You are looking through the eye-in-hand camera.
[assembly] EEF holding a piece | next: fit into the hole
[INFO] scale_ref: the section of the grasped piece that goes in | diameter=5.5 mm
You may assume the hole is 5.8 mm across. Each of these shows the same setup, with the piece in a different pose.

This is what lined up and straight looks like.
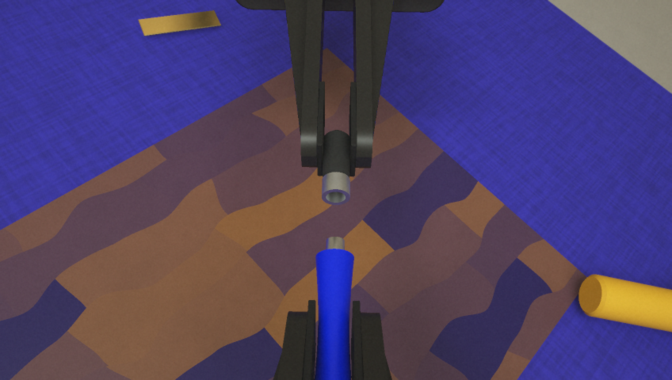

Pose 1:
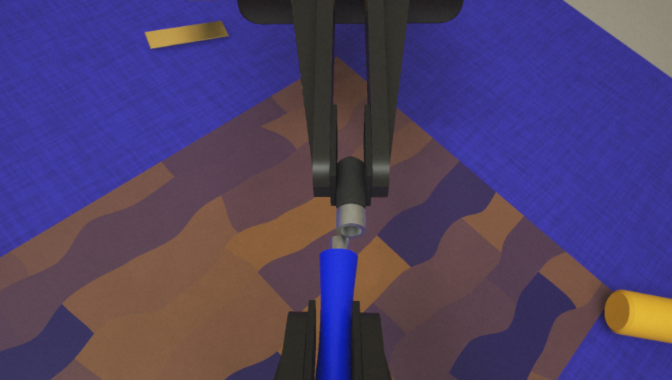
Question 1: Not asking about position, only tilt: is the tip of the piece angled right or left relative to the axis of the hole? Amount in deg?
Right, 2°
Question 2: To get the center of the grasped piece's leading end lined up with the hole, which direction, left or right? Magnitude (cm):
Right, 0.32 cm
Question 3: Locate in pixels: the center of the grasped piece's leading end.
x=339, y=239
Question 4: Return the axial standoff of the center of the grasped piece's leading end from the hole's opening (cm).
0.13 cm

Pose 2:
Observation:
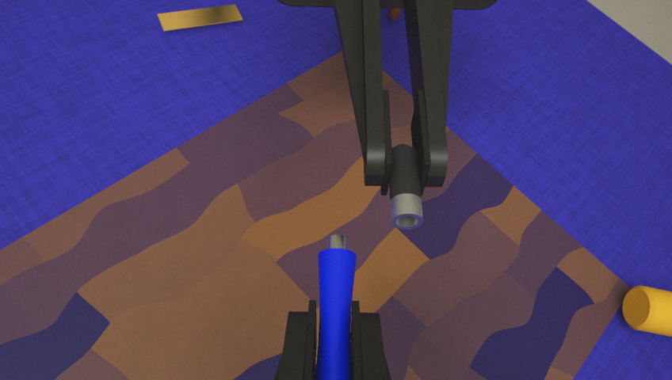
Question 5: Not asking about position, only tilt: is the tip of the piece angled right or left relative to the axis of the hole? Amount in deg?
Right, 1°
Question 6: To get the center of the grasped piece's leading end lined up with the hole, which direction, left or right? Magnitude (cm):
Right, 1.89 cm
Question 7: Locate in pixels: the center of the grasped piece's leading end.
x=337, y=238
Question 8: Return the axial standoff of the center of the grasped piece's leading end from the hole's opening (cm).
0.09 cm

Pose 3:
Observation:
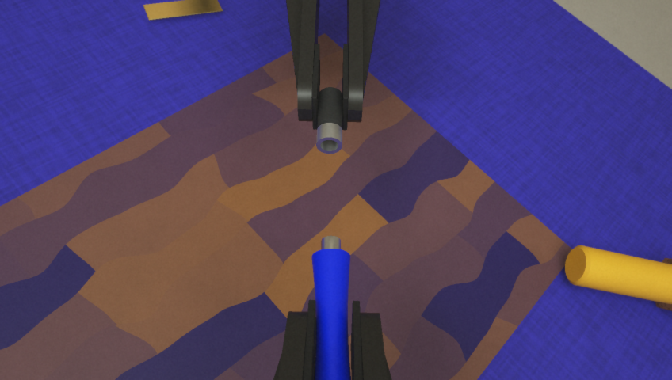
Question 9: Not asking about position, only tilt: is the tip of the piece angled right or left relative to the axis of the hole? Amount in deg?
Left, 2°
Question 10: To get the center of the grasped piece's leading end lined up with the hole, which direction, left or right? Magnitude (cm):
Left, 0.12 cm
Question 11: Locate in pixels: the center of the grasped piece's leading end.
x=330, y=240
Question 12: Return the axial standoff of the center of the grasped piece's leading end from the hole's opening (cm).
3.72 cm

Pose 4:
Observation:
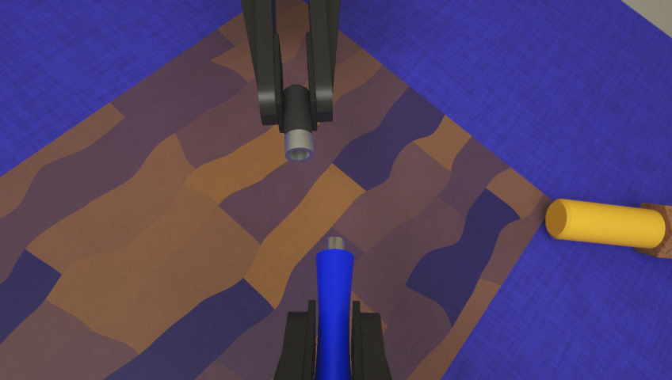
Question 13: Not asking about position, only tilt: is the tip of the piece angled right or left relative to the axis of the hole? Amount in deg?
Right, 5°
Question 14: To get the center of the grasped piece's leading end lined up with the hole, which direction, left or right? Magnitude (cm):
Left, 0.86 cm
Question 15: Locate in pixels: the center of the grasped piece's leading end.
x=335, y=241
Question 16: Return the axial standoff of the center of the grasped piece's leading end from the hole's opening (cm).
2.58 cm

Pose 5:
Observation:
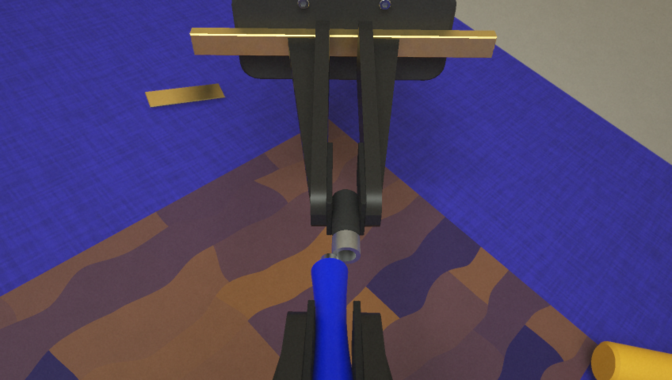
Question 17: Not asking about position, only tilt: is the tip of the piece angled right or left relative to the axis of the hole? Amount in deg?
Left, 2°
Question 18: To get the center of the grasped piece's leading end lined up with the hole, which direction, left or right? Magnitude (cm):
Right, 0.50 cm
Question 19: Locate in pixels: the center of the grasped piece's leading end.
x=329, y=260
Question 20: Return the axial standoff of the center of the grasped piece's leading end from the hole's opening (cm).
0.08 cm

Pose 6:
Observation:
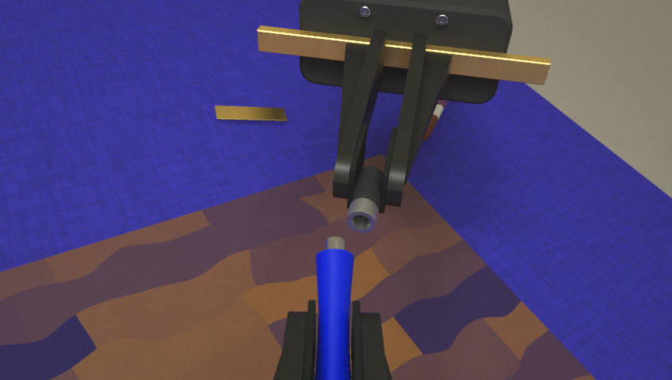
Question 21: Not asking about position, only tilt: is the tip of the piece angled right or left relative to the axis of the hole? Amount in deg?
Left, 12°
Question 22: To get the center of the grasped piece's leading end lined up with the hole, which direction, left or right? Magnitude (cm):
Right, 0.59 cm
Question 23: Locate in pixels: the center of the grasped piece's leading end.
x=335, y=241
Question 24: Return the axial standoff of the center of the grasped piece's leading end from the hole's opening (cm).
0.94 cm

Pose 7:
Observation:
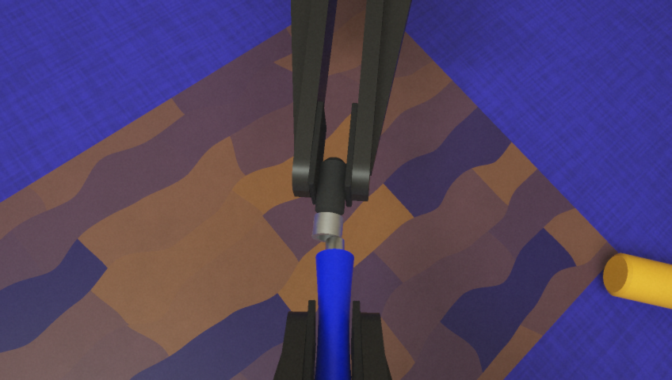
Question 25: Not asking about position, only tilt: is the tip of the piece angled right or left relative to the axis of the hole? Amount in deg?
Left, 4°
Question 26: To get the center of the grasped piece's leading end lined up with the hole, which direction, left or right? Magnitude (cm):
Left, 0.24 cm
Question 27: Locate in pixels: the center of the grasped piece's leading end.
x=335, y=241
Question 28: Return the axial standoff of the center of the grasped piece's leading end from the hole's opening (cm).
0.07 cm
